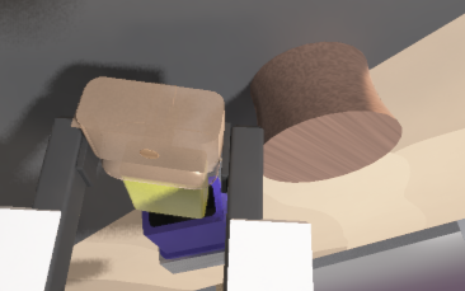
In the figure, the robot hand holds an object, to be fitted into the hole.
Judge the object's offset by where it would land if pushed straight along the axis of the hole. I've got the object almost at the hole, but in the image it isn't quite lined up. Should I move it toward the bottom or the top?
top
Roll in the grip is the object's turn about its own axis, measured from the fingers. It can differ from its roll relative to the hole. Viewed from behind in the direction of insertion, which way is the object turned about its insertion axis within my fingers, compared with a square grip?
Clockwise
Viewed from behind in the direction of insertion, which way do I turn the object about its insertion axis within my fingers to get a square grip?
Anticlockwise
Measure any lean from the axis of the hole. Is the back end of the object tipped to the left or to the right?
right
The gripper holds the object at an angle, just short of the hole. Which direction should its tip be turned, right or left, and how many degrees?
Right, 11.1 degrees
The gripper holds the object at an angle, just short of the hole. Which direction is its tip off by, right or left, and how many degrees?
Left, 11.1 degrees
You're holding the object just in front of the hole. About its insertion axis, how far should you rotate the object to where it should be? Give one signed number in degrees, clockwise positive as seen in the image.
-16.2°
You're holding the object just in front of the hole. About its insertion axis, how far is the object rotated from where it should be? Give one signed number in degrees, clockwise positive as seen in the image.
+16.2°
